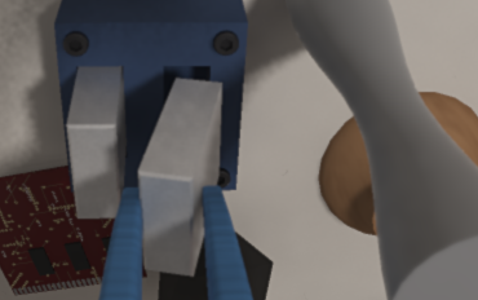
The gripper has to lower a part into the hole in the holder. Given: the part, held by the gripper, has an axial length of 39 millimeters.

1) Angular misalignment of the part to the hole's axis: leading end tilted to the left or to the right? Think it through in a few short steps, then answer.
Leading end at (198, 127)
30 mm back along its center line: (175, 201)
If it were straight, that would be at (204, 202)
The difference has a component of 29.2 px to the left
At about 4.37 px/mm, that's 29.2 / 4.37 = 6.7 mm
Its tail end leans asin(6.7 / 30) = 13° that way, so its leading end points to the right
Answer: Right

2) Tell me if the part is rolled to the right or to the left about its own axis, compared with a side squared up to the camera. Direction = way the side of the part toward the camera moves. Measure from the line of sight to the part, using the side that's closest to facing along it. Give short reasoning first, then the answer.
Across its leading end, its midline runs from (179, 125) to (218, 129)
Square to the camera, that would run from (180, 121) to (217, 133)
So it's rolled about 14° to the left
Answer: Left

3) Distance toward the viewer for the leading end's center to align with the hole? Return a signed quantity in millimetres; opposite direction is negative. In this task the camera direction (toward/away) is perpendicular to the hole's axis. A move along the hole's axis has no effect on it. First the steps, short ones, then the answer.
Leading end at (198, 127), hole at (186, 113)
Gap along the axis ≈ 10.8 mm
Pushed straight in, it lands at (197, 104)
Its miss has a component of 7.7 px toward the viewer
Scale that way ≈ 3.02 px/mm
Offset = 7.7 / 3.02 = 2.5 mm
Answer: -2.5

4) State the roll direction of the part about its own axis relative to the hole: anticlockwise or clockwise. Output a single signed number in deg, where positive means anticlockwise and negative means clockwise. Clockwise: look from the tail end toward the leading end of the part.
+1
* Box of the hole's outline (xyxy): [163, 65, 210, 157]
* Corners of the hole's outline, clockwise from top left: (163, 65), (210, 65), (207, 156), (164, 157)
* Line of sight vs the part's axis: 36°
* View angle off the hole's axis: 34°
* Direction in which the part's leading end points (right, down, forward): [0.15, -0.58, 0.80]
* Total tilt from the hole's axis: 13°
